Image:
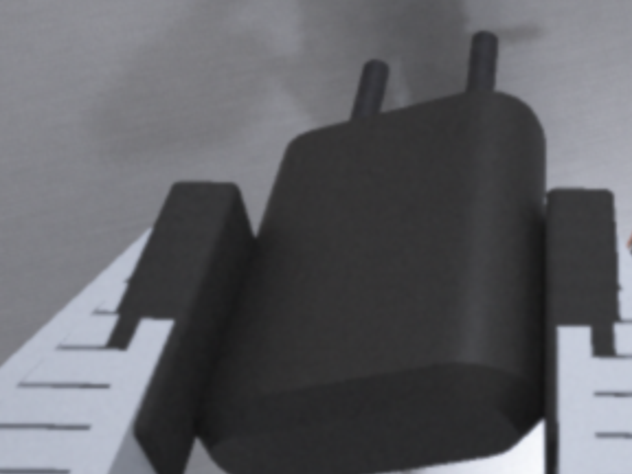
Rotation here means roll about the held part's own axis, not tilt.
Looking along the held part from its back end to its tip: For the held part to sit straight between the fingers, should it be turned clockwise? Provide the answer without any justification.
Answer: yes
